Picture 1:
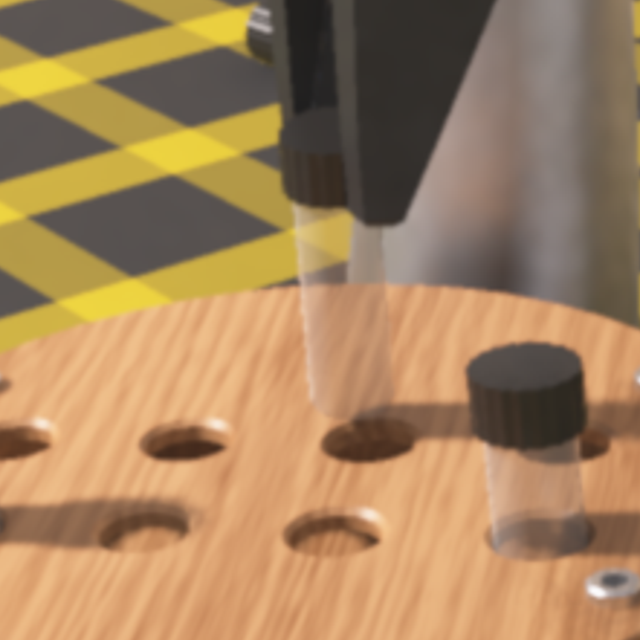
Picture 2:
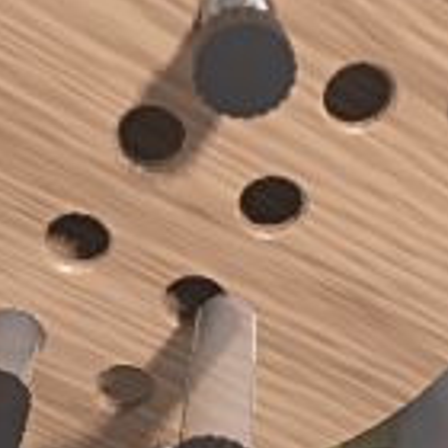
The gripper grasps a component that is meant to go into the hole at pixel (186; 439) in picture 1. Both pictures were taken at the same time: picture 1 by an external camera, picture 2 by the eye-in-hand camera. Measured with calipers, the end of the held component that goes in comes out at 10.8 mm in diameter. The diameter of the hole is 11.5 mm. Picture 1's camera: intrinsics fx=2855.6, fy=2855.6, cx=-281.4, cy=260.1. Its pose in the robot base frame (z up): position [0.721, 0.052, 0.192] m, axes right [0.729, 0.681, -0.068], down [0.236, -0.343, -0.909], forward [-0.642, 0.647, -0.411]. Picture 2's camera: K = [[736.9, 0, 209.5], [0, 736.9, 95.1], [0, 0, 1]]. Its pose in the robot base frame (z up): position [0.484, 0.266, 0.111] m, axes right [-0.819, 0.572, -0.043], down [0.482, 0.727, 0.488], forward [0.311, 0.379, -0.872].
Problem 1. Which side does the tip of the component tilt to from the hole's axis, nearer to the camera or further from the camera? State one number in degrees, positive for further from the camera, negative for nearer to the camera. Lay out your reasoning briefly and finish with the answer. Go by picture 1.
If it were straight, the component would be seen about 64° from end-on
It's seen about 58° from end-on
Its back end leans 64 - 58 = 6° nearer to the camera, so its tip points further from the camera
=> 6
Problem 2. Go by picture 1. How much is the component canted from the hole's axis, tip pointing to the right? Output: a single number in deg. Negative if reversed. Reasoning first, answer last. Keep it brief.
Tip at (352, 400)
30 mm back along its center line: (336, 201)
If it were straight, that would be at (327, 192)
The difference has a component of 7.2 px to the right
At about 7.96 px/mm, that's 7.2 / 7.96 = 0.9 mm
Its back end leans asin(0.9 / 30) = 2° that way, so its tip points to the left
=> -2
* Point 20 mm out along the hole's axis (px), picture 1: (167, 305)
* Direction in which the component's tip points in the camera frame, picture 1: [0.17, 0.87, 0.46]
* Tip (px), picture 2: (226, 317)
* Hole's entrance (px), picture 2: (271, 207)
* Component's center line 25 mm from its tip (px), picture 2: (216, 428)
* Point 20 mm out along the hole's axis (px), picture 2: (285, 279)
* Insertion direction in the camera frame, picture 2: [-0.03, -0.39, 0.92]
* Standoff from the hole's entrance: 3.2 mm
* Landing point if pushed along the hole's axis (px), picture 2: (226, 305)
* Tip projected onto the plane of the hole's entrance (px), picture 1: (354, 422)
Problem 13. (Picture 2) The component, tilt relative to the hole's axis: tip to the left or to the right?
Right
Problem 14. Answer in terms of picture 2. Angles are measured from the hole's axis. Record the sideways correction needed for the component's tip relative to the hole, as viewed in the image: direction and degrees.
Left, 6°
